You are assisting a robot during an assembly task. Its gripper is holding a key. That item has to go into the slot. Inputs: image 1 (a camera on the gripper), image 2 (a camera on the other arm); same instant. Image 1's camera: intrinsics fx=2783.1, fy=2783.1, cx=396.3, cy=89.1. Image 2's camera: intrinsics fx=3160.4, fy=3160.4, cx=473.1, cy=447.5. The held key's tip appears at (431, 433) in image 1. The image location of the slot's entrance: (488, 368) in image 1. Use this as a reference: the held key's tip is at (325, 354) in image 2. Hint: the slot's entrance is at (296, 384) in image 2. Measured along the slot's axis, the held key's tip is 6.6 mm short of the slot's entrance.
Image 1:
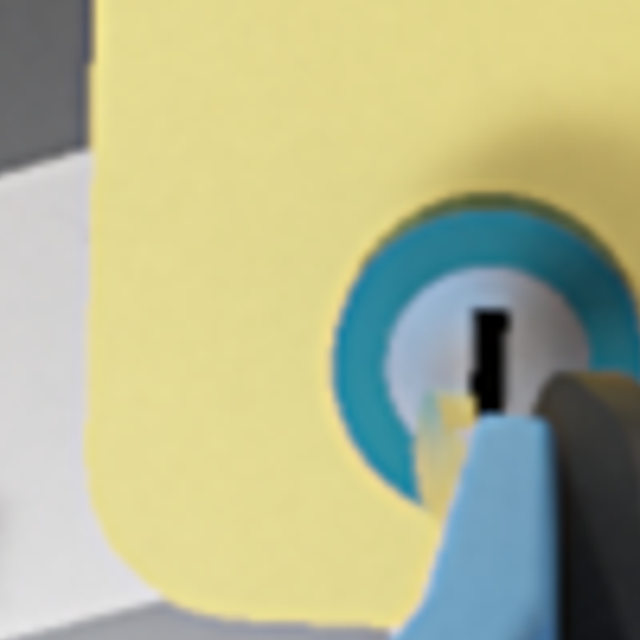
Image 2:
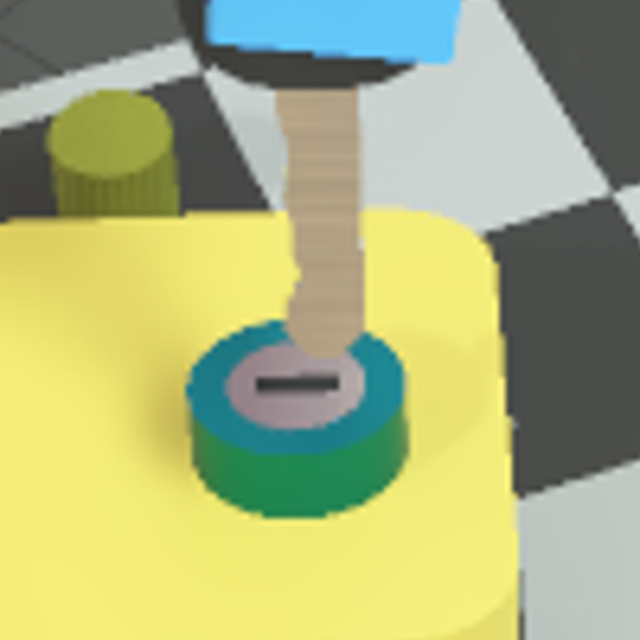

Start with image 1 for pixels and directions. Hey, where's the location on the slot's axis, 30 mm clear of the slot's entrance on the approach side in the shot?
(482, 478)
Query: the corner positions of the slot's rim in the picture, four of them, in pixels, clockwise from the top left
(471, 307), (511, 309), (506, 428), (466, 426)
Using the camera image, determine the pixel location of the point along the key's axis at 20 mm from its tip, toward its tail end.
(507, 518)
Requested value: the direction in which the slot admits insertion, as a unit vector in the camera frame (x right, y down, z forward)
[0.05, -0.11, 0.99]
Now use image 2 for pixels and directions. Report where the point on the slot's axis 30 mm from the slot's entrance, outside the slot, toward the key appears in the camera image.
(280, 133)
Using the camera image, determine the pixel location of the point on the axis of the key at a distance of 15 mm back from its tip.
(321, 209)
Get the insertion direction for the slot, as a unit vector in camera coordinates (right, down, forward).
[0.01, 0.77, 0.64]
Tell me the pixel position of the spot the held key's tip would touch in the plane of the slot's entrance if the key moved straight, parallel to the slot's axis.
(328, 406)
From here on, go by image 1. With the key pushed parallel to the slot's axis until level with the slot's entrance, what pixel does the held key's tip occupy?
(434, 410)
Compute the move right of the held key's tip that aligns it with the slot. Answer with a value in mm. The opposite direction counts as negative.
3.7
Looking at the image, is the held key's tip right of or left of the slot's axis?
left
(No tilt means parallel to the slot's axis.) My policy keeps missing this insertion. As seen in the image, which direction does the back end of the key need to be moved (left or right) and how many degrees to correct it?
Left, 14.8 degrees
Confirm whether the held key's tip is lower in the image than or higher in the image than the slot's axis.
lower
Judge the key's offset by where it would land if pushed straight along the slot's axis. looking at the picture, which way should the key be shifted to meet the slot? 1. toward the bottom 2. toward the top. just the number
2
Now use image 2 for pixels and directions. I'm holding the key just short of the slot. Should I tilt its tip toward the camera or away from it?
Away from the camera.
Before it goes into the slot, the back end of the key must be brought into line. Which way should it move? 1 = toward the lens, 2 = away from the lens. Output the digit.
1
